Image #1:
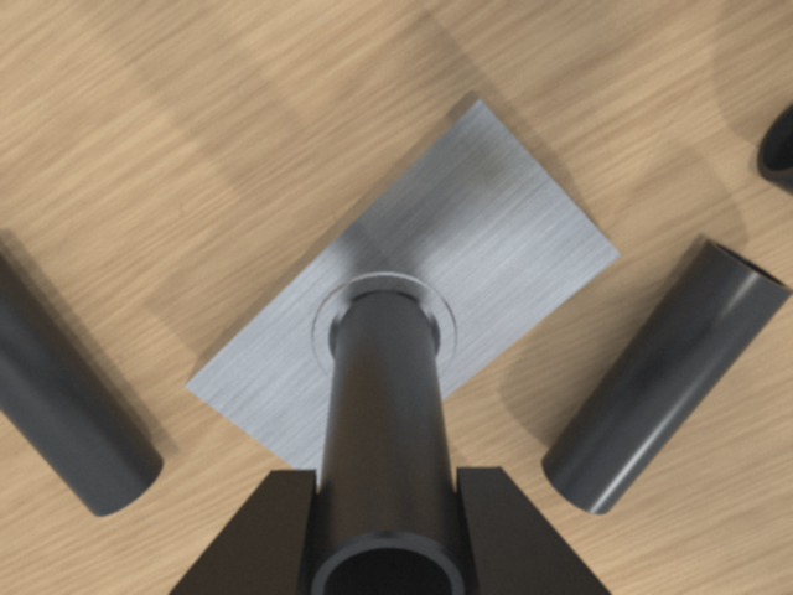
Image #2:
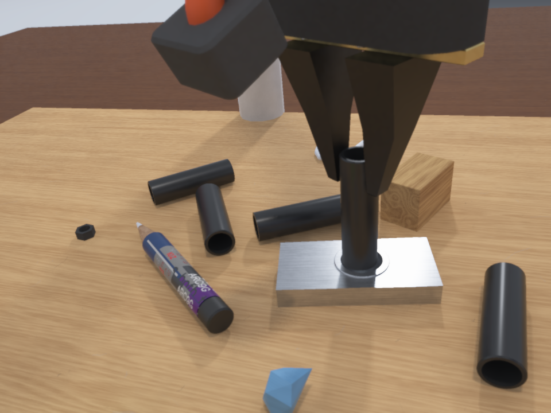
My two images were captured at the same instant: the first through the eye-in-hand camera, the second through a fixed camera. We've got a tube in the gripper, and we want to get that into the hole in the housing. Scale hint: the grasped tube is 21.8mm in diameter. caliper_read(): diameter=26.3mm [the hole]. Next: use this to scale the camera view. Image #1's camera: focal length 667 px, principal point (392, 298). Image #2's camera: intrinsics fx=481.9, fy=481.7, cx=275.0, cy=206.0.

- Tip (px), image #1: (384, 335)
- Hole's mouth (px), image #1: (384, 340)
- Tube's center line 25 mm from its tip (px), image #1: (385, 396)
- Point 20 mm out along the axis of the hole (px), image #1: (385, 387)
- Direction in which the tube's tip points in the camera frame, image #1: [-0.02, -0.43, 0.90]
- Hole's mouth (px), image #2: (361, 259)
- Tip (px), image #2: (359, 259)
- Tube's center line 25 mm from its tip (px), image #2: (359, 225)
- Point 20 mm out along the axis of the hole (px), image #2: (361, 233)
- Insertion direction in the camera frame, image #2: [0.09, 0.85, 0.52]
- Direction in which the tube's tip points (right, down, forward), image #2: [0.09, 0.85, 0.52]
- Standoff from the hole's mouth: 1.1 mm
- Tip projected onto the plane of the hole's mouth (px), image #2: (359, 260)
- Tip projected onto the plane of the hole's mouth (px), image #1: (384, 333)
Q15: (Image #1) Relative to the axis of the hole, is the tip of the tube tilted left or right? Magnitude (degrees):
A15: 0°
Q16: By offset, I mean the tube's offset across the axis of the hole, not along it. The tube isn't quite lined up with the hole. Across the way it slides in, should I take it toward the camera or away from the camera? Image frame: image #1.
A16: away
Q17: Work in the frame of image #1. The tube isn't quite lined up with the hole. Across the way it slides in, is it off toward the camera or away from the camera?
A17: toward
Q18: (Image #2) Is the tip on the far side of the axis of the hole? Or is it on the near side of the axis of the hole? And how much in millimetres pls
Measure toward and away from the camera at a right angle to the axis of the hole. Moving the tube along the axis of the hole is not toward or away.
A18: 1.3 mm to the near side
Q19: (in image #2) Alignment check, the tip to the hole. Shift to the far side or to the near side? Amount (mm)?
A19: 1.3 mm to the far side
